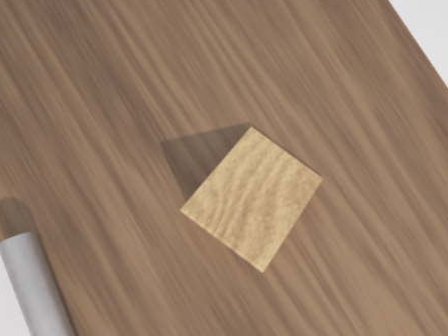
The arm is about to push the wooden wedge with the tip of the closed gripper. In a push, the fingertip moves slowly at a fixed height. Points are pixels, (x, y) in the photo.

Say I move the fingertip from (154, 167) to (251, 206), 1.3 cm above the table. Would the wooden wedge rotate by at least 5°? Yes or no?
No
